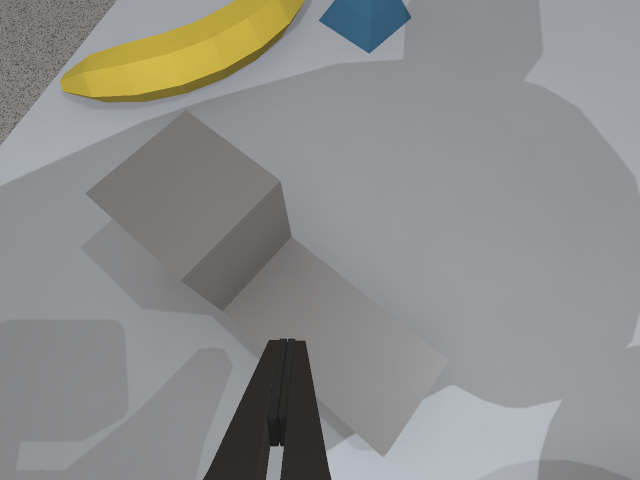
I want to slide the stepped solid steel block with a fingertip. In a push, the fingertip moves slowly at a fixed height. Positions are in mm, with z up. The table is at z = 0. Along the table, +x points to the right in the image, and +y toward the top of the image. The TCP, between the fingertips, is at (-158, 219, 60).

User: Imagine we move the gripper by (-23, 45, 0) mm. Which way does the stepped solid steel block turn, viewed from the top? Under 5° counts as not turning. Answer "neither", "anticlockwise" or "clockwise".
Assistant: neither
